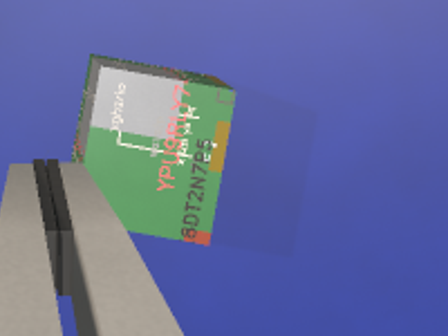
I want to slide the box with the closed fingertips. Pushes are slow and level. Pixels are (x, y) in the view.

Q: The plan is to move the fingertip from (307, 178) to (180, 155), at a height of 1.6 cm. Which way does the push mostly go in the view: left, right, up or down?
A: left

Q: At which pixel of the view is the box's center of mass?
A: (146, 145)

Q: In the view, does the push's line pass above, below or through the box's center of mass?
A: Through it

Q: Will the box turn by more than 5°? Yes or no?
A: No
